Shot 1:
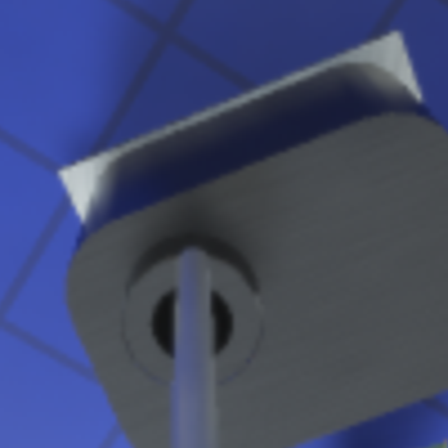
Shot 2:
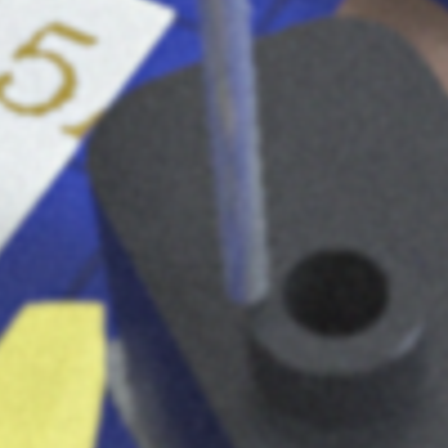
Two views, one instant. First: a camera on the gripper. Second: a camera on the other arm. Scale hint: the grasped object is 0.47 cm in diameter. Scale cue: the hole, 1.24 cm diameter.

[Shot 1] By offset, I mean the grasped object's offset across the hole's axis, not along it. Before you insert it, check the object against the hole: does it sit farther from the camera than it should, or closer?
Closer
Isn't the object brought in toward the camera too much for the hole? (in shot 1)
Yes
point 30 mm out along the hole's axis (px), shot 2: [330, 128]
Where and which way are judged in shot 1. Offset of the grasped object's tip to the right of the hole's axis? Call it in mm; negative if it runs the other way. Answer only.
0.1
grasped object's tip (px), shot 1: [193, 264]
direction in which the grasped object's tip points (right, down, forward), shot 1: [-0.02, -0.43, 0.90]
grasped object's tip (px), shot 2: [246, 285]
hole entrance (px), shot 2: [336, 292]
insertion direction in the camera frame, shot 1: [-0.02, -0.42, 0.91]
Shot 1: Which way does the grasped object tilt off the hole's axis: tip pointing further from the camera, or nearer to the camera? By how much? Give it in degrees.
0°
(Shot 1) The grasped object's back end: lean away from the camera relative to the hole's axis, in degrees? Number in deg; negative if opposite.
0
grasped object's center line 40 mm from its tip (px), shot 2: [226, 52]
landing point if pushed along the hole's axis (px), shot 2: [247, 297]
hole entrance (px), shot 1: [192, 324]
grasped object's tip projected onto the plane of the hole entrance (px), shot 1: [193, 259]
